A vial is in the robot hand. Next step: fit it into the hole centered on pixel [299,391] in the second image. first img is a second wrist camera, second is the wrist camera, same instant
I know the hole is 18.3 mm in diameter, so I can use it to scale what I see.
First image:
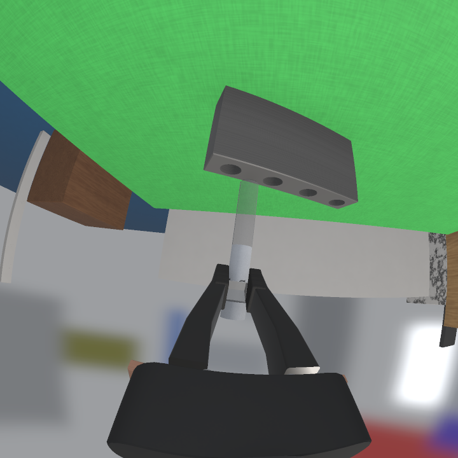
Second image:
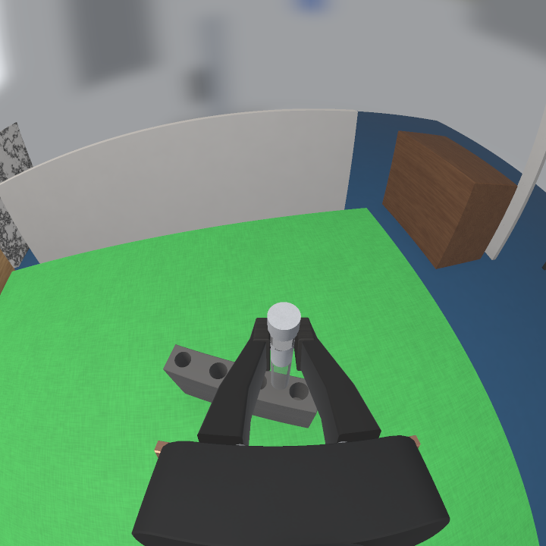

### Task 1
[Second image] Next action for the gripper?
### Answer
Move the vial 18.6 mm right and 5.2 mm closer to the camera. Then slide it straight in.
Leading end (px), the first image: (249, 182)
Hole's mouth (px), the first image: (230, 169)
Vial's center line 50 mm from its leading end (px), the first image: (242, 239)
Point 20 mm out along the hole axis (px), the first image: (227, 191)
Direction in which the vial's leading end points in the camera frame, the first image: [0.13, -0.96, 0.24]
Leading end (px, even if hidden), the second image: (279, 382)
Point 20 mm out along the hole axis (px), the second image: (300, 384)
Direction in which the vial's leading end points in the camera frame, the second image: [0.00, 0.68, 0.74]
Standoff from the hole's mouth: 6.3 mm
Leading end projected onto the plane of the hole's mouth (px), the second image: (279, 384)
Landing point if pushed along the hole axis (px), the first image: (250, 176)
